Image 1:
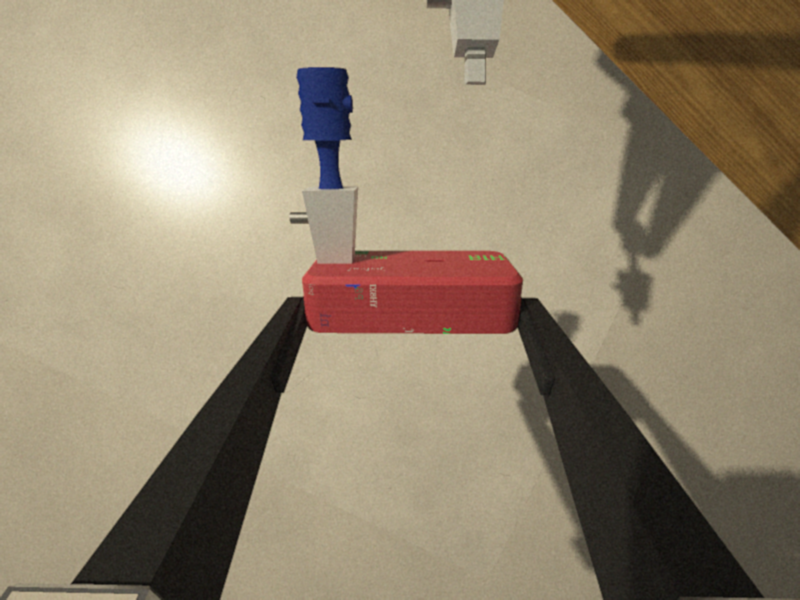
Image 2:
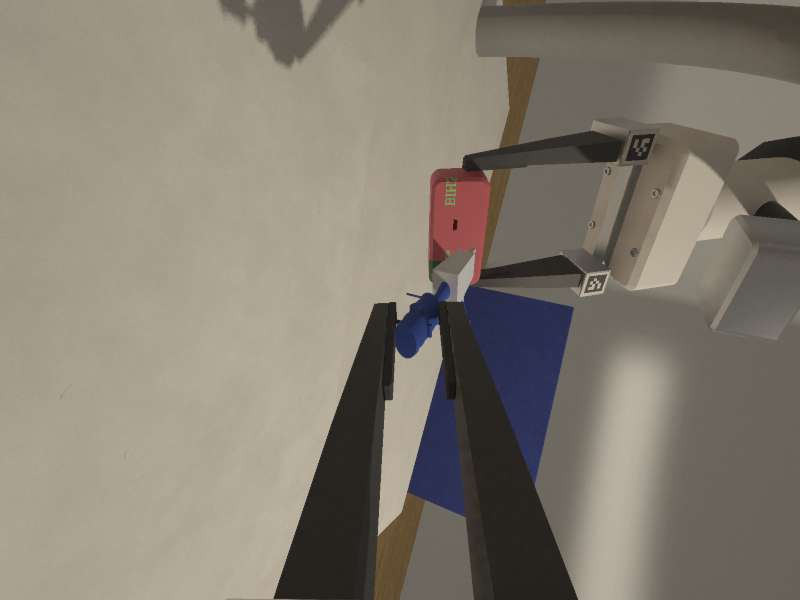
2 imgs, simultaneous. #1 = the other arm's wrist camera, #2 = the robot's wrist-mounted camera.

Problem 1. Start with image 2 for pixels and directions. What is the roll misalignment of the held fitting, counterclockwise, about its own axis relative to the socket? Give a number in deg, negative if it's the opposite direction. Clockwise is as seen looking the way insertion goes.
+2
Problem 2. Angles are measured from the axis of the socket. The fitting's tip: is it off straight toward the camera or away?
Away, by 9°.
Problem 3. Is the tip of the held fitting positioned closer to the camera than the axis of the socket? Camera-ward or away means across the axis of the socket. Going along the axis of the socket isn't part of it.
Yes
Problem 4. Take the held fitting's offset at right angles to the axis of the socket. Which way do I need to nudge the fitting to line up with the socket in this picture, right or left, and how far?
Left, 4.7 mm
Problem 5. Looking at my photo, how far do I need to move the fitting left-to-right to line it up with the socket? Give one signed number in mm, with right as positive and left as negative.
-4.7 mm
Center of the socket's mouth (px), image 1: (434, 260)
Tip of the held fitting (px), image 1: (475, 83)
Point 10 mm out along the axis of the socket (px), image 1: (435, 227)
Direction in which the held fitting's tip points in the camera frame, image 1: [-0.01, 1.00, -0.07]
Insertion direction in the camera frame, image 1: [0.01, 0.92, 0.39]
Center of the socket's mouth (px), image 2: (455, 224)
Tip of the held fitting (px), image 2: (473, 253)
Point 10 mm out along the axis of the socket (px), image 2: (457, 233)
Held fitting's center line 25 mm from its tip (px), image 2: (449, 284)
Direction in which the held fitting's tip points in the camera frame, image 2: [0.46, -0.50, 0.73]
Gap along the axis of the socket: 45.8 mm
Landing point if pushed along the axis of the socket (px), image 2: (460, 208)
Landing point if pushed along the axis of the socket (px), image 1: (465, 262)
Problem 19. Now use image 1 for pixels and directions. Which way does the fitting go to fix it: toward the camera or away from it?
Away from the camera, 1.4 mm.
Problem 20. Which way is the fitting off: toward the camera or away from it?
Toward the camera, 1.4 mm.
